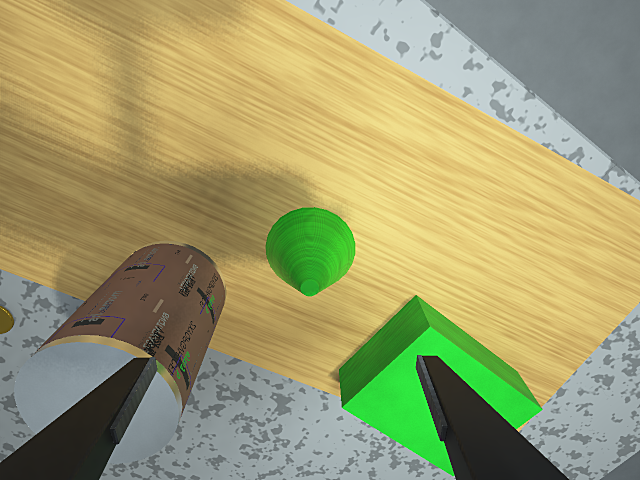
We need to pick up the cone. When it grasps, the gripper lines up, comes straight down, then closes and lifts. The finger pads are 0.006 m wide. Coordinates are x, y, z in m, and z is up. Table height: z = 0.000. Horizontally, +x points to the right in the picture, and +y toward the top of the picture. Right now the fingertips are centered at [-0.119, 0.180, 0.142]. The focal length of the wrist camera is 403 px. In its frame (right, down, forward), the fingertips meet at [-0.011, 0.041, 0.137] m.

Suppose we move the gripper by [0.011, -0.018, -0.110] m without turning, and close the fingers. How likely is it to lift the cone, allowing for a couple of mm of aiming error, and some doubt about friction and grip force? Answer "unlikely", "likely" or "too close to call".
too close to call

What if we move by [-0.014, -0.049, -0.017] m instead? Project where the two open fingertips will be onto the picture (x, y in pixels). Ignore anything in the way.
[156, 428] and [363, 426]

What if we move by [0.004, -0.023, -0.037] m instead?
[204, 349] and [401, 347]

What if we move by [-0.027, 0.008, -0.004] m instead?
[78, 336] and [336, 334]

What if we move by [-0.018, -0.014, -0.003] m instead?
[115, 390] and [360, 388]

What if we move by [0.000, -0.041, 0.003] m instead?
[171, 456] and [407, 454]

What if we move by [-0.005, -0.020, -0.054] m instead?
[192, 320] and [375, 319]

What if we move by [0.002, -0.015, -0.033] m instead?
[195, 339] and [399, 337]
